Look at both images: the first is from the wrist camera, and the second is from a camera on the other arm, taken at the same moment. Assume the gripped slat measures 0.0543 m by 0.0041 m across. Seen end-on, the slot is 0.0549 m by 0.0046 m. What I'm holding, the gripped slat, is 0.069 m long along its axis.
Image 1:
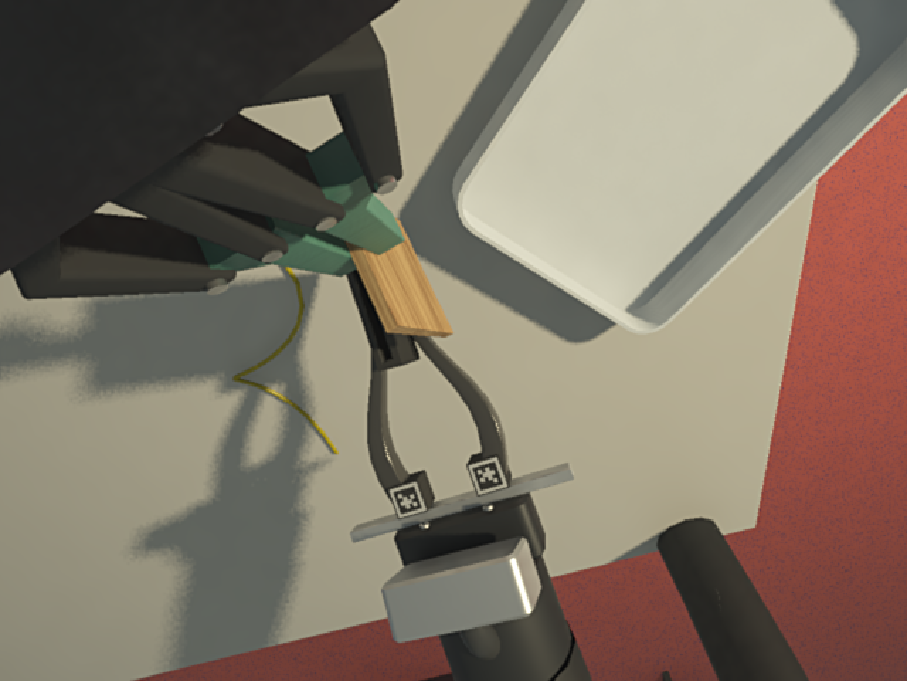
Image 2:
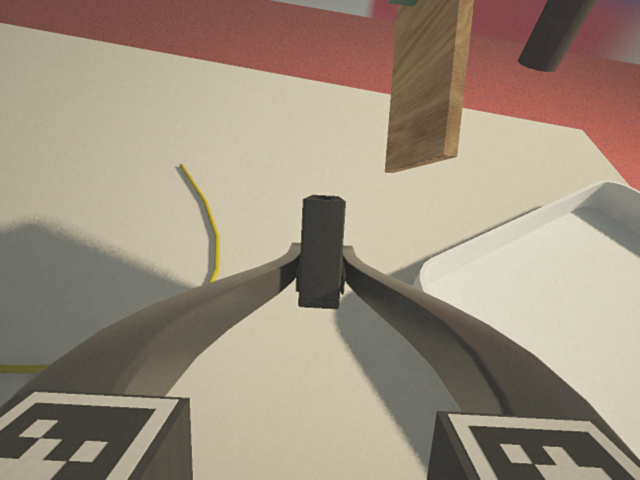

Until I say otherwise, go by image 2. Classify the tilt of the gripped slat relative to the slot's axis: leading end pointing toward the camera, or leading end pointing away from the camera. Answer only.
Toward
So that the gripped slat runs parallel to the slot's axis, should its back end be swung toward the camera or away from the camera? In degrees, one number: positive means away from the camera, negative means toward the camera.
-2
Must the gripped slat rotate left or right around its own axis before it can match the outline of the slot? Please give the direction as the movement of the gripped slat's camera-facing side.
Left
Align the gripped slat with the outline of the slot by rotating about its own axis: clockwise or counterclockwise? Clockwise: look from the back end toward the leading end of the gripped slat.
Clockwise
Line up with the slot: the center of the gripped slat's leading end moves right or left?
Left
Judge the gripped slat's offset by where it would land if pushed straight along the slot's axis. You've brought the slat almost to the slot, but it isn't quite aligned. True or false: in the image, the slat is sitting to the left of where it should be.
False
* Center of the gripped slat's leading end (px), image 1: (422, 278)
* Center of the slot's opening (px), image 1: (368, 304)
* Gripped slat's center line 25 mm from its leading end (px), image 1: (403, 269)
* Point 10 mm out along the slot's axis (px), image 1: (360, 303)
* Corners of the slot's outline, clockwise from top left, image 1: (345, 251), (354, 248), (392, 358), (383, 361)
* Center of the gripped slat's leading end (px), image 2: (412, 166)
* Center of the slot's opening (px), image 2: (325, 197)
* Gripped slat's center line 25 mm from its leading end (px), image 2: (418, 95)
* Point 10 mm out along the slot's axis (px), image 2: (326, 169)
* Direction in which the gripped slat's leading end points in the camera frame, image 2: [-0.06, 0.99, 0.12]
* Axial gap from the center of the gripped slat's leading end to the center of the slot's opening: 12.8 mm
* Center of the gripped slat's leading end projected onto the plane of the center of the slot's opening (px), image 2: (408, 201)
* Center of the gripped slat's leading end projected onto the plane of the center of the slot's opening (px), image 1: (430, 281)
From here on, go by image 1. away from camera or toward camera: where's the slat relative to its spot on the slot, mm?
toward camera, 26.6 mm
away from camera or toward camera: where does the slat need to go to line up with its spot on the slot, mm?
away from camera, 26.6 mm
